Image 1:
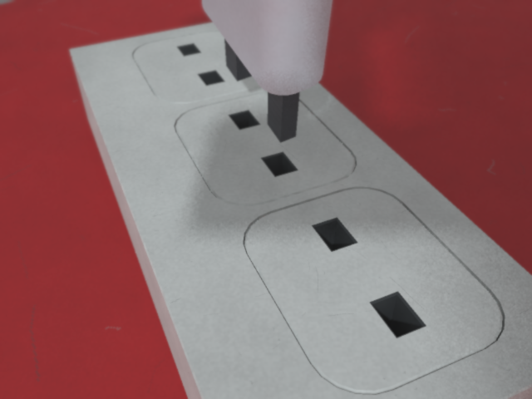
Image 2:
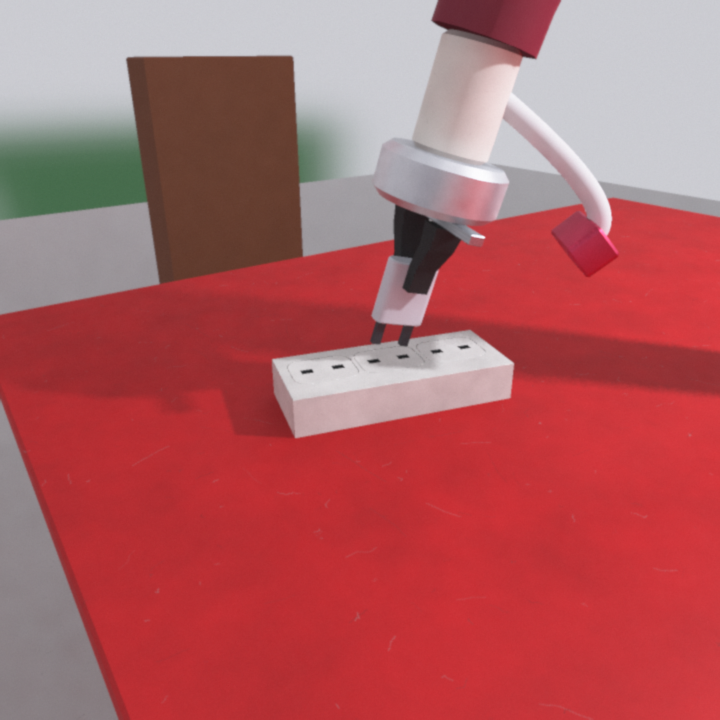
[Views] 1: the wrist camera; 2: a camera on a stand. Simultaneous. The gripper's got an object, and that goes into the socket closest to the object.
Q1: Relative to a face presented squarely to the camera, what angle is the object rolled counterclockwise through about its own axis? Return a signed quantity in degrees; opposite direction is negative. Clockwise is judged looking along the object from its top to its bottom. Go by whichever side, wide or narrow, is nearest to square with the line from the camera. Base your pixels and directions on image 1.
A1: +27
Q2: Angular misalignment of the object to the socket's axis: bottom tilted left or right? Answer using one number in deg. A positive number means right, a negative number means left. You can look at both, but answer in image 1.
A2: -1
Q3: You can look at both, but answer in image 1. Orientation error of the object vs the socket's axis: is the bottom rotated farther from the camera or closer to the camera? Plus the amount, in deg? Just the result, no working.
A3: 15 degrees farther
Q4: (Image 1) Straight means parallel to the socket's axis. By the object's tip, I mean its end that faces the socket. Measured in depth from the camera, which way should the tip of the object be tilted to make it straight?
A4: Toward the camera
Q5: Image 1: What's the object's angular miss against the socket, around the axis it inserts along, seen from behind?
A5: 4 degrees counterclockwise
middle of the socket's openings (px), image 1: [260, 140]
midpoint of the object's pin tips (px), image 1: [259, 100]
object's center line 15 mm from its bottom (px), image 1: [259, 50]
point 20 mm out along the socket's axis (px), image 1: [258, 67]
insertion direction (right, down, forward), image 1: [0.02, 0.76, 0.65]
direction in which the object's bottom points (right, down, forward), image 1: [0.00, 0.56, 0.83]
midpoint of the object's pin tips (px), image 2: [388, 344]
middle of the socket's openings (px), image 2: [388, 358]
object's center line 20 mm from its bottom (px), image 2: [396, 318]
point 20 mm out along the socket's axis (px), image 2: [388, 332]
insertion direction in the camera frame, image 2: [0.01, 0.90, 0.43]
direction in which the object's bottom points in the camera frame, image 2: [-0.26, 0.87, 0.41]
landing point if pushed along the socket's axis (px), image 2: [388, 358]
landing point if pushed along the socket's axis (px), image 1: [260, 140]
